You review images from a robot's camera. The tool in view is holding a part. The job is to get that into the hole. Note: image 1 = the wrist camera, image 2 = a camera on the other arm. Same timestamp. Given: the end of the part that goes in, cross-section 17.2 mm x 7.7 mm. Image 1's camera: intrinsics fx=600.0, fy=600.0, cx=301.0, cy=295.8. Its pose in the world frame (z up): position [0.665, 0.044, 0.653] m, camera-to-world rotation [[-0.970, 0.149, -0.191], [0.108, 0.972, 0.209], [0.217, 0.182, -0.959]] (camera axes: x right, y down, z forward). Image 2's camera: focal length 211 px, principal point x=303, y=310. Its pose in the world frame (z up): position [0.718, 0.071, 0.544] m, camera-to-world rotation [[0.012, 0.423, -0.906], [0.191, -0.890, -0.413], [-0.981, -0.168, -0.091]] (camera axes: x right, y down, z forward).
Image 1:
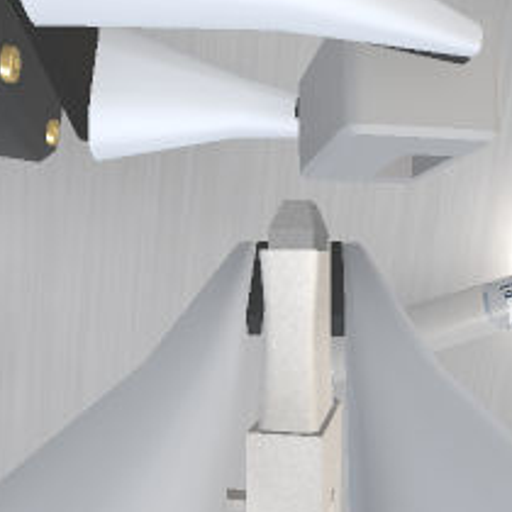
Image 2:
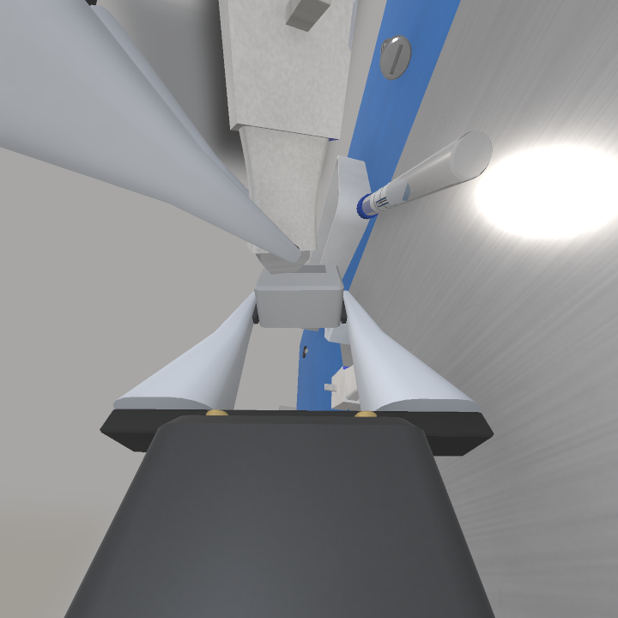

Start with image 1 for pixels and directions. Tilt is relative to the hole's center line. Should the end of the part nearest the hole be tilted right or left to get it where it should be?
left
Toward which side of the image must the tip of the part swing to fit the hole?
Left
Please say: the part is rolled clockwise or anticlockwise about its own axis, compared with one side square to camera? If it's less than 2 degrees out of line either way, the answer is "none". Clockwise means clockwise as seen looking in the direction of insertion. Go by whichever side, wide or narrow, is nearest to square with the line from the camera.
anticlockwise
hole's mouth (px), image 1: x=408, y=167
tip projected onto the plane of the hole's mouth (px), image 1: x=299, y=151
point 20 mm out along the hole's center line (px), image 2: x=305, y=225
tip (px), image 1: x=300, y=202
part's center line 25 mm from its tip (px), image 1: x=299, y=340
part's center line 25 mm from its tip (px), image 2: x=283, y=193
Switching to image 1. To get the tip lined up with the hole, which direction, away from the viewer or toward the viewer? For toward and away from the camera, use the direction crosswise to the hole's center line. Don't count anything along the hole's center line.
away
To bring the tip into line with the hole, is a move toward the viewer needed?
no
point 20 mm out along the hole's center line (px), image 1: x=410, y=266
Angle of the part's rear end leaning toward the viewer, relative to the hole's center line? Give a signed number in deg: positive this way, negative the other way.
-5
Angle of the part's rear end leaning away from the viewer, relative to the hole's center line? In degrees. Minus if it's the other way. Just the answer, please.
5
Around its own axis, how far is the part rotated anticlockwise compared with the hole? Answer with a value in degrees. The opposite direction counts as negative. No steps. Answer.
24
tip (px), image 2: x=282, y=271
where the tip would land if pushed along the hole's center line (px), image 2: x=284, y=293
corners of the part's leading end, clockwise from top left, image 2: x=268, y=269, x=292, y=267, x=296, y=272, x=271, y=274
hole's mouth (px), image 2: x=305, y=268
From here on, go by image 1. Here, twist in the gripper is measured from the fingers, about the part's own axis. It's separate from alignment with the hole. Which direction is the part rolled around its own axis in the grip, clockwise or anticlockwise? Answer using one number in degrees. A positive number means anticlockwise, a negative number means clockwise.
9
